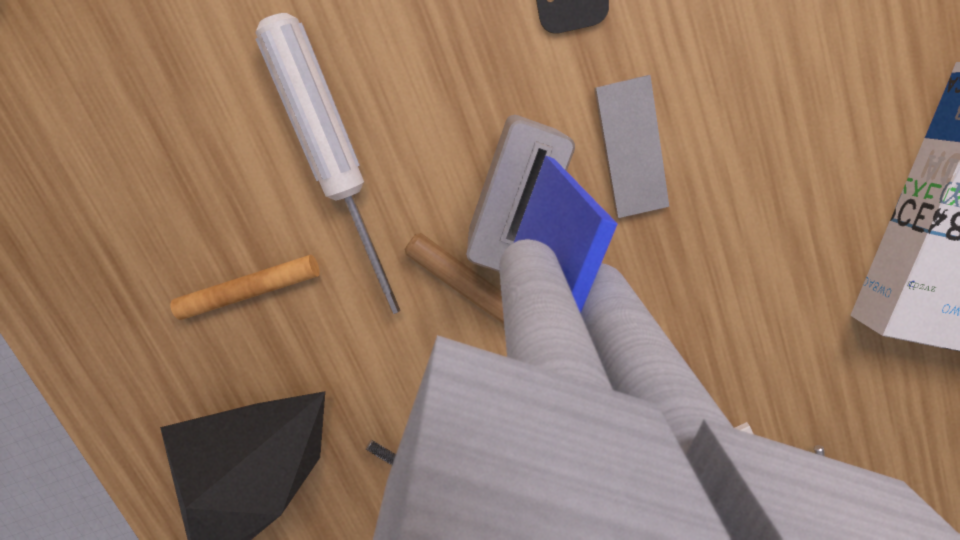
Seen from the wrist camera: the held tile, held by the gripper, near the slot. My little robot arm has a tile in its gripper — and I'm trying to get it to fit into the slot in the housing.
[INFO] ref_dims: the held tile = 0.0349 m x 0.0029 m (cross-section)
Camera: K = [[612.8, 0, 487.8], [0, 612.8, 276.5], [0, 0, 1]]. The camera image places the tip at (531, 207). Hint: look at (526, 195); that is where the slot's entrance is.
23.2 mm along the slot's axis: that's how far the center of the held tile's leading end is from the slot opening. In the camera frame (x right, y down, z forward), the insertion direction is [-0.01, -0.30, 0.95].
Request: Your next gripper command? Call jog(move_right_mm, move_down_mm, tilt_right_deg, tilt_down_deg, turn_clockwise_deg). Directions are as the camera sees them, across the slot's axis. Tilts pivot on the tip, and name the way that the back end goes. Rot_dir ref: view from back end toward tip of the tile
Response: jog(-0.1, 0.1, 0, 0, 0)
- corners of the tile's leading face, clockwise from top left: (545, 155), (554, 158), (517, 257), (509, 254)
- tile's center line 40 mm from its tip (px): (542, 236)
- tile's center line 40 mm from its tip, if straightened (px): (542, 236)
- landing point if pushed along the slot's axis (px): (526, 195)
